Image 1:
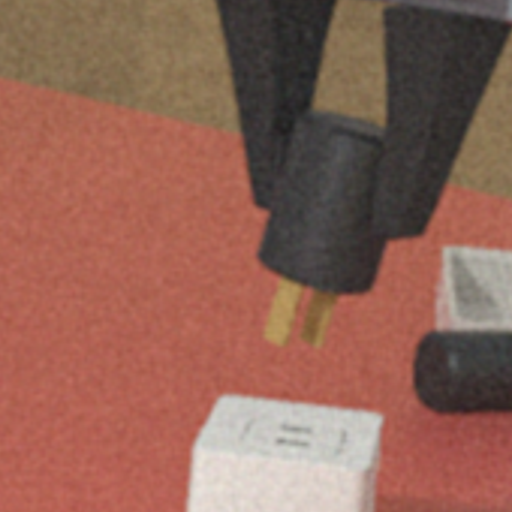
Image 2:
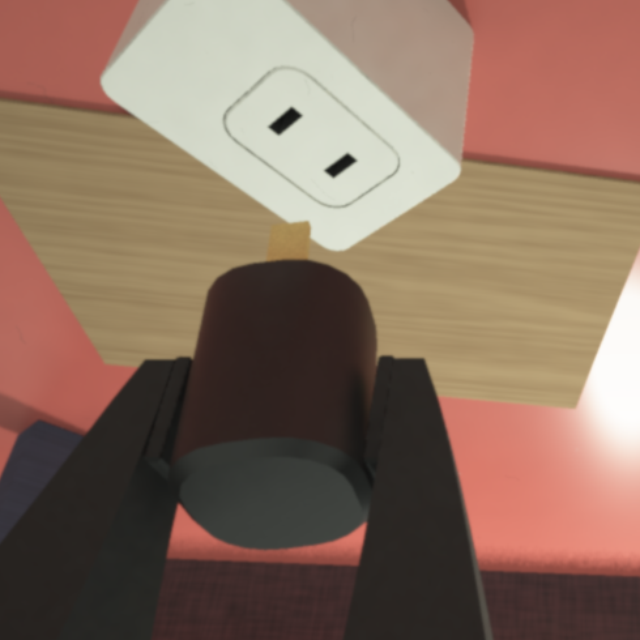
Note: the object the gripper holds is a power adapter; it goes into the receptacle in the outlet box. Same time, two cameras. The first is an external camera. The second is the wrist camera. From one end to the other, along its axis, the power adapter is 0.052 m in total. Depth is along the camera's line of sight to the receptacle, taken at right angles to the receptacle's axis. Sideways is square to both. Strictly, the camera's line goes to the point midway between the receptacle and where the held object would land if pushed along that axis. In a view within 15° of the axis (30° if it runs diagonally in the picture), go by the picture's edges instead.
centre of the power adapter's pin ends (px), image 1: (292, 342)
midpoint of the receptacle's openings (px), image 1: (294, 435)
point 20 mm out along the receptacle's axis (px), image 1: (303, 351)
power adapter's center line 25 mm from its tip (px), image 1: (324, 239)
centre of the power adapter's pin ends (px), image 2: (302, 253)
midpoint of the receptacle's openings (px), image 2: (313, 144)
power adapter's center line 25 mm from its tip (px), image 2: (291, 358)
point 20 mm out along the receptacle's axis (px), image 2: (293, 222)
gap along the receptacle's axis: 23 mm
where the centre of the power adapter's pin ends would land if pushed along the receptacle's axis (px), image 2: (323, 164)
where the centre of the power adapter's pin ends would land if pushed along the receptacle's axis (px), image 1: (282, 439)
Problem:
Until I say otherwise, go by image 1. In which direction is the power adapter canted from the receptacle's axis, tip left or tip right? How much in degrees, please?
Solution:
11° left
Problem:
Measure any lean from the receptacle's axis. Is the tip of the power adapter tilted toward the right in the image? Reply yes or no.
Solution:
no
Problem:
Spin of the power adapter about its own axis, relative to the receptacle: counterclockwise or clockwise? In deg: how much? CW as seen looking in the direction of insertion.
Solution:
36° clockwise
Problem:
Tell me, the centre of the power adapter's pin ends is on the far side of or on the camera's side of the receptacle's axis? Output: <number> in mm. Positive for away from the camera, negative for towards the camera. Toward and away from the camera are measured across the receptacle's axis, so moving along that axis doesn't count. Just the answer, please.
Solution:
-4
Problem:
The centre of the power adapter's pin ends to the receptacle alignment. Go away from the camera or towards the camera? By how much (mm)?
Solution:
4 mm away
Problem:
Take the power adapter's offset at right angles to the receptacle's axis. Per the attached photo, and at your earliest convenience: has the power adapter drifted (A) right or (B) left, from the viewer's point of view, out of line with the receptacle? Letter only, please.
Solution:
B
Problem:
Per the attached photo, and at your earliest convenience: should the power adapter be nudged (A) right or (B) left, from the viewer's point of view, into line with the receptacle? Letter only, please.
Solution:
A
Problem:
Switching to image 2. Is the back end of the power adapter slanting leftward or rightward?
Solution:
It slants rightward.
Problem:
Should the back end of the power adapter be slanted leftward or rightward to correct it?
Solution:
It should be slanted leftward.
